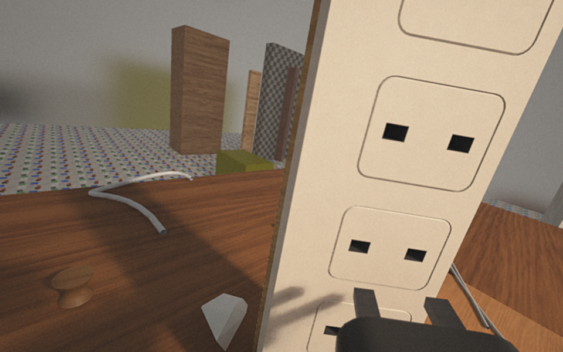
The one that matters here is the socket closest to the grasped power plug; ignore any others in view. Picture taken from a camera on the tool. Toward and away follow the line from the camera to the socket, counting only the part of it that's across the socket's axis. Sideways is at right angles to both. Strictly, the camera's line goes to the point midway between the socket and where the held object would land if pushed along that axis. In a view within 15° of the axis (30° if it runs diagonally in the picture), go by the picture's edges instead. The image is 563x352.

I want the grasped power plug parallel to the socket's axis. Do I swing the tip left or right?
left
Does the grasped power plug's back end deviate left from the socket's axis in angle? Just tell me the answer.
yes
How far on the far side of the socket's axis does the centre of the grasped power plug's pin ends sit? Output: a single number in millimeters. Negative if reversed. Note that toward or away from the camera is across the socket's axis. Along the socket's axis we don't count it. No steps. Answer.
4
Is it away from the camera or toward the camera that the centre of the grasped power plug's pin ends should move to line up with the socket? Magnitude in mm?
toward, 4 mm
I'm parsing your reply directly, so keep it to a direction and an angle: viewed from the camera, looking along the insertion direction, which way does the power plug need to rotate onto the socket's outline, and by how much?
clockwise 10°
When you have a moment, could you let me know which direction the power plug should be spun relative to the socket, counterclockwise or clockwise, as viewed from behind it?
Clockwise
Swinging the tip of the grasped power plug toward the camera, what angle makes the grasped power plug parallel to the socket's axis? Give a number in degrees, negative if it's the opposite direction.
6
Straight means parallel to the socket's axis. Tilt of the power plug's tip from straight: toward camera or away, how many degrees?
Away, 6°
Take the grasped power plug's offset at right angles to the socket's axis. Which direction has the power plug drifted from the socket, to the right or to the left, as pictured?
It has drifted to the left.
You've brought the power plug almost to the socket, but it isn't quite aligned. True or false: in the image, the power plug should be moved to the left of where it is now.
False
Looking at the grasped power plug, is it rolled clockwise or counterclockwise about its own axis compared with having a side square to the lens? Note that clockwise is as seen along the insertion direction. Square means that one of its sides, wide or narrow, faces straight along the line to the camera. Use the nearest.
clockwise
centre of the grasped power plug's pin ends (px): (397, 296)
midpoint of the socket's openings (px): (387, 250)
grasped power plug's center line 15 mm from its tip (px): (414, 340)
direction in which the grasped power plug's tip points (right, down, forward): [0.18, -0.29, 0.94]
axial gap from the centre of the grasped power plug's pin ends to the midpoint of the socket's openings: 15 mm
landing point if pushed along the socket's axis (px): (379, 265)
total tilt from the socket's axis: 9°
